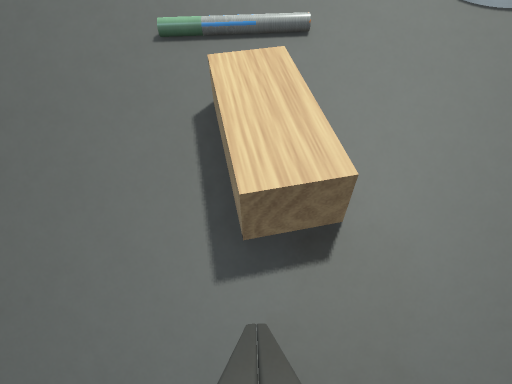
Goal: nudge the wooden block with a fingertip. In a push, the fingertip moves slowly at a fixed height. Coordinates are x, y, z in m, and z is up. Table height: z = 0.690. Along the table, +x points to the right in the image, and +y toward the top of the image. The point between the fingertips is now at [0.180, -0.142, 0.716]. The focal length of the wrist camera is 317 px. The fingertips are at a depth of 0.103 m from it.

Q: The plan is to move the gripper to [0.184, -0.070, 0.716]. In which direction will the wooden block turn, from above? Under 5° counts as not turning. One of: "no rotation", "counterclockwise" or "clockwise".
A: no rotation
